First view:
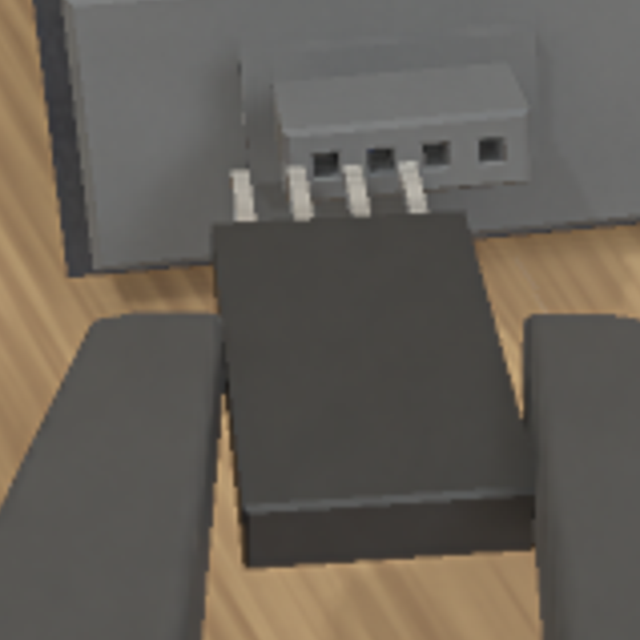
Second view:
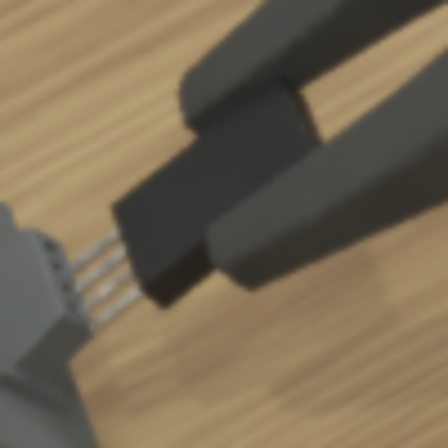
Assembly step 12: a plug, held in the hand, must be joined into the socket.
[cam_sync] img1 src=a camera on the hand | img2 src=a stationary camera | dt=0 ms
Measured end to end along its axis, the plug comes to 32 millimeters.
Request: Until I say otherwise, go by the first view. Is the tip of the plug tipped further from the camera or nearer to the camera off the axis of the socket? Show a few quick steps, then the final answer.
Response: Tip at [323, 173]
30 mm back along its center line: [386, 503]
If it were straight, that would be at [383, 414]
The difference has a component of 91.7 px further from the camera
At about 16.87 px/mm, that's 91.7 / 16.87 = 5.4 mm
Its tail end leans asin(5.4 / 30) = 10° that way, so its tip points nearer to the camera
Answer: Nearer

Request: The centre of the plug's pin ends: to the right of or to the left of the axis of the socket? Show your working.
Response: Tip at [323, 173], socket at [409, 159]
Gap along the axis ≈ 1.4 mm
Pushed straight in, it lands at [321, 164]
Its miss has a component of 85.2 px to the left
Scale that way ≈ 15.82 px/mm
Offset = 85.2 / 15.82 = 5.4 mm
Answer: Left

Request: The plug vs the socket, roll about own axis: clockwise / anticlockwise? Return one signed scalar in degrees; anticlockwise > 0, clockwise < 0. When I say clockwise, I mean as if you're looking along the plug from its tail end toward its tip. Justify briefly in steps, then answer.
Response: Across its tip, its midline runs from [231, 177] to [415, 168]
Matched to the socket, that would run from [231, 181] to [415, 164]
So it's rolled about 3° clockwise
Answer: -3
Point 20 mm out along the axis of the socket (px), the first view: [458, 302]
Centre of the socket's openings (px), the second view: [63, 277]
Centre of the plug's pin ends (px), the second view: [82, 300]
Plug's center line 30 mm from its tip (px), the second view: [294, 135]
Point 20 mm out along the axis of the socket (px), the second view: [180, 153]
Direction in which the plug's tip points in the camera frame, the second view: [-0.78, 0.58, 0.24]
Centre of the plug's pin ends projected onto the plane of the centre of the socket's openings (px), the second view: [74, 309]

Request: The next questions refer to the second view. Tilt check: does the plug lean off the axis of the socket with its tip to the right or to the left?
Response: Left
